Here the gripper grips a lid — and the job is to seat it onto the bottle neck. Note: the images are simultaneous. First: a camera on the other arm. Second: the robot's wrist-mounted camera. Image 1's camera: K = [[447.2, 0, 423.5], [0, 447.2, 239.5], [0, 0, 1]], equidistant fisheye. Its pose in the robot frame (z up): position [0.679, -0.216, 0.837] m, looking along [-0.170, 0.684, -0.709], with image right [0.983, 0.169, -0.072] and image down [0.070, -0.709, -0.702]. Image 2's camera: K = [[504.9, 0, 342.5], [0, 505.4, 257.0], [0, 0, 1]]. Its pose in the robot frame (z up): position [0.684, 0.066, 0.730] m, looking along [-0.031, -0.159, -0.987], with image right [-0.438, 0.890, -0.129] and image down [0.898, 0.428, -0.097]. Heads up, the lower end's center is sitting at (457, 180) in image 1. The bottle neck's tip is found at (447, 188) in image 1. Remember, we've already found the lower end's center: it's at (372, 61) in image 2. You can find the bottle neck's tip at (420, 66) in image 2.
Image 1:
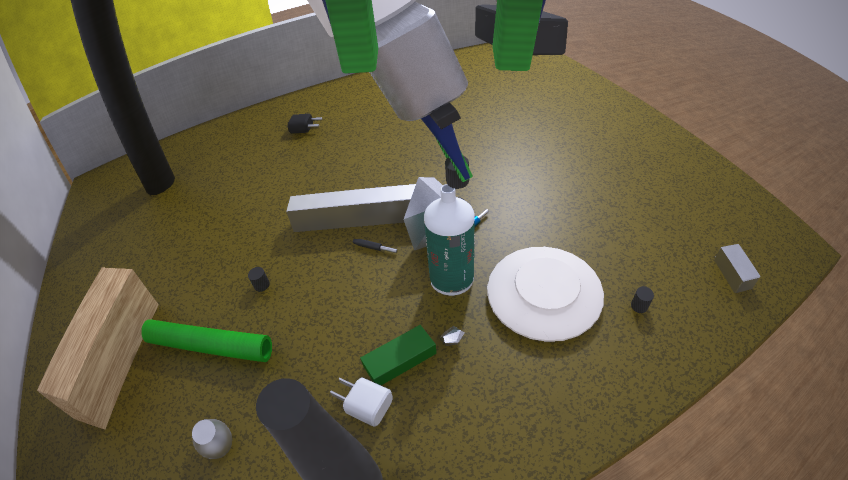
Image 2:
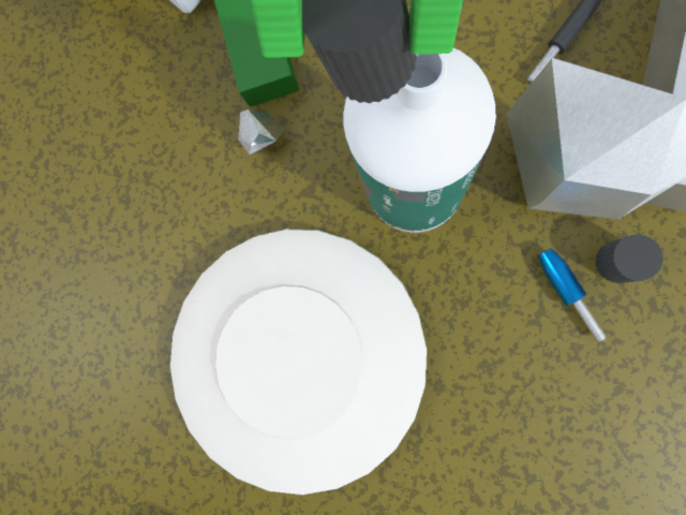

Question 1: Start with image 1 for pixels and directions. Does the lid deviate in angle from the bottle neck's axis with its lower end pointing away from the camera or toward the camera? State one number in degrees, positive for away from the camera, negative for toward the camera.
+7

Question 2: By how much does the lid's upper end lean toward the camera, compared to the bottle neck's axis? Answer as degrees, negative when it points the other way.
+7

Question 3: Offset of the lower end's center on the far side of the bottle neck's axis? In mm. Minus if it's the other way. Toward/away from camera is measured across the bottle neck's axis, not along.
-7.5

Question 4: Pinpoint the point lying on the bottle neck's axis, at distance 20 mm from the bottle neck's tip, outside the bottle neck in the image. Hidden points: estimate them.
(446, 167)

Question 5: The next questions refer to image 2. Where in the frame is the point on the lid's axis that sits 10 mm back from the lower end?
(361, 31)

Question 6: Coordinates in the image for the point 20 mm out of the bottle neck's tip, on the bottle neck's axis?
(422, 13)

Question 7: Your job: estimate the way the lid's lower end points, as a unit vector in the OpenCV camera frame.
[0.25, 0.14, 0.96]

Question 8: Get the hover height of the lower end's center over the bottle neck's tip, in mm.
13.2 mm

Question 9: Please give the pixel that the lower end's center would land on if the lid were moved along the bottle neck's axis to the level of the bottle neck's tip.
(376, 90)

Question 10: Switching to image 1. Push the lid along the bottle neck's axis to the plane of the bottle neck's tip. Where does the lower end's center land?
(458, 194)
